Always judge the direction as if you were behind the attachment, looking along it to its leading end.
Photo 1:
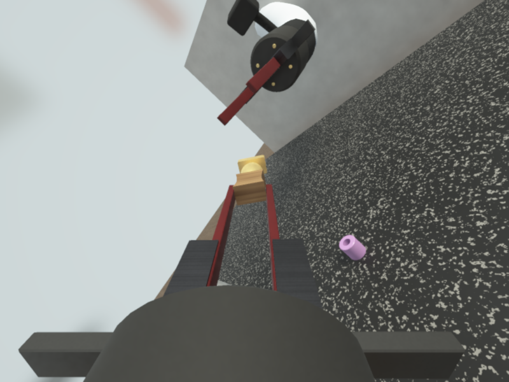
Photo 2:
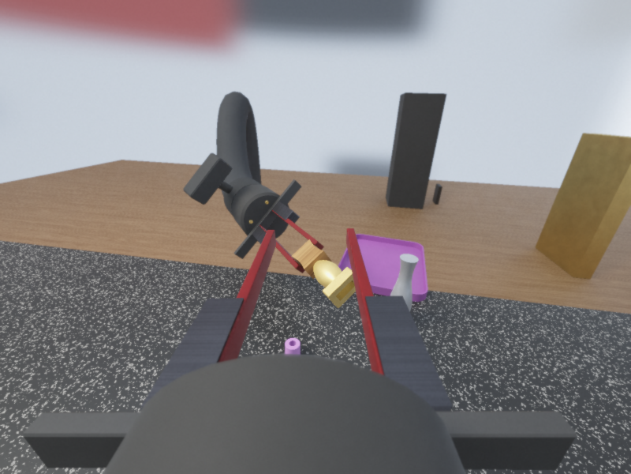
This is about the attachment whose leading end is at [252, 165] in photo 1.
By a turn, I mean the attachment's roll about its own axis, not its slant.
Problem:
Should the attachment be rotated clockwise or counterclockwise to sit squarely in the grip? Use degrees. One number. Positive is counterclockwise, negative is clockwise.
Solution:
-10
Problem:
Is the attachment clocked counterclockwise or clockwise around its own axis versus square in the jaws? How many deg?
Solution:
Counterclockwise, 10°
